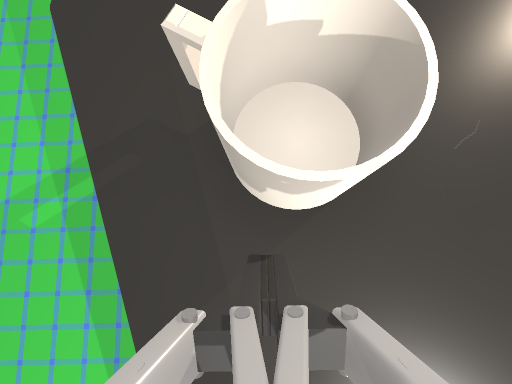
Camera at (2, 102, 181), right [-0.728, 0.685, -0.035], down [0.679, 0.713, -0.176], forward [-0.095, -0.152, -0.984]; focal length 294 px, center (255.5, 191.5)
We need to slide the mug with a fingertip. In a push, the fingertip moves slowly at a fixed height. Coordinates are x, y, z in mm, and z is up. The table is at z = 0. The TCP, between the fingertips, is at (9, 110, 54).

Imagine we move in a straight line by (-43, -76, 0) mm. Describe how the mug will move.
It slides, and turns clockwise by about 35° (seen from above).

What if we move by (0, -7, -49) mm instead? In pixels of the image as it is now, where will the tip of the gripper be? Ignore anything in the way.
(259, 254)

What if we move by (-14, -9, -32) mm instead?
(274, 234)
